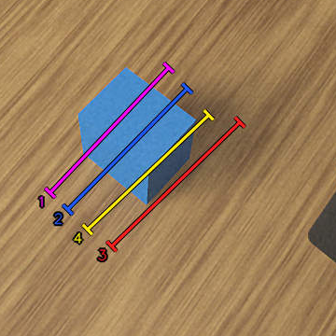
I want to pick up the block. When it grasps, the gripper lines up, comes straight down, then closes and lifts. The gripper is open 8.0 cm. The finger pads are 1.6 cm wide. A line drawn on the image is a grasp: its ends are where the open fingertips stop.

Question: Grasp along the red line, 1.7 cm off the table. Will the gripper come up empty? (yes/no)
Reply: yes
